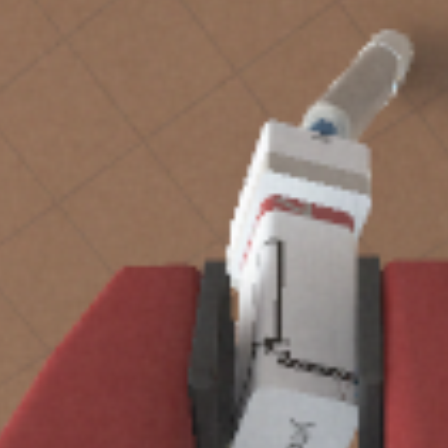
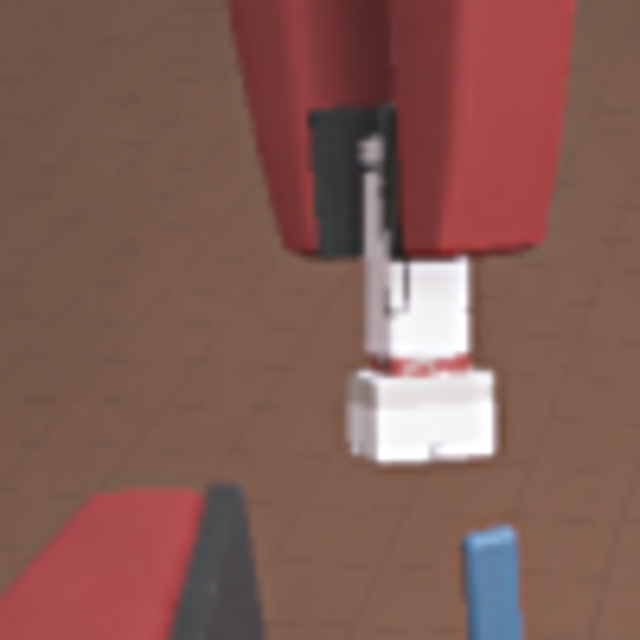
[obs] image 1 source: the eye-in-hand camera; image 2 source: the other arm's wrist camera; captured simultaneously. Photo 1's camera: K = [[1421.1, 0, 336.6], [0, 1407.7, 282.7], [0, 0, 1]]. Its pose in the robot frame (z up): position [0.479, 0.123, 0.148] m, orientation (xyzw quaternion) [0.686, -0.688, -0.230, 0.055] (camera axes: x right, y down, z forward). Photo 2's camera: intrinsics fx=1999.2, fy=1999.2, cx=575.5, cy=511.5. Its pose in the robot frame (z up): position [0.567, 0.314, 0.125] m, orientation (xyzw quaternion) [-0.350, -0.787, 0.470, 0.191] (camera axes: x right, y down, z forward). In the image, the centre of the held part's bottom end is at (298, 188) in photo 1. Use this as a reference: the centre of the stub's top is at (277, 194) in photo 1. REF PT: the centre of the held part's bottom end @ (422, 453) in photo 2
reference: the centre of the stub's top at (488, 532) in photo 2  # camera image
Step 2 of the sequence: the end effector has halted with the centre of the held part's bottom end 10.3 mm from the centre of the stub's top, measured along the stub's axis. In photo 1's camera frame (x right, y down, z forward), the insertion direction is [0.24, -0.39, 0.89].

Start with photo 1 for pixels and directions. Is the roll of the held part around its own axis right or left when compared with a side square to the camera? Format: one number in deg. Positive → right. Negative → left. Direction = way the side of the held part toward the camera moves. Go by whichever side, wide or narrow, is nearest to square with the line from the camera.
16

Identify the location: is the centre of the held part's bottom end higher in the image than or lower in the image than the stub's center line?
higher

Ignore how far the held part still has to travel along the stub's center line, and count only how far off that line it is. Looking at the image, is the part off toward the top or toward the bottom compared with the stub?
It's off toward the top of the image.

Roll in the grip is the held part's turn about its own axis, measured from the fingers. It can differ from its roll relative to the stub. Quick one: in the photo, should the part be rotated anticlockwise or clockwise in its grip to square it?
It should be rotated anticlockwise in its grip.

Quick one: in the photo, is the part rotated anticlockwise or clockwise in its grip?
It's rotated clockwise in its grip.

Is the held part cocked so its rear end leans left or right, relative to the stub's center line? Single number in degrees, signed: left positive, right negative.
-14

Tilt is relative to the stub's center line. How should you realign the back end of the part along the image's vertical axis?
Tilt it up

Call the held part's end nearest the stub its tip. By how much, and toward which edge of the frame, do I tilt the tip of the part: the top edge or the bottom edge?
14° toward the bottom edge
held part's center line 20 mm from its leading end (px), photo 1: (296, 316)
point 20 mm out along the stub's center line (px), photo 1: (218, 265)
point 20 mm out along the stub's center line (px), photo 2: (479, 376)
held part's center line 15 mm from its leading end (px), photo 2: (417, 321)
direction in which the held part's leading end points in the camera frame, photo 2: [0.02, 0.99, 0.15]
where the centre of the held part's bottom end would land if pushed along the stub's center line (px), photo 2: (427, 532)
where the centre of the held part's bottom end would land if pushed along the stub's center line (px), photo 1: (324, 156)
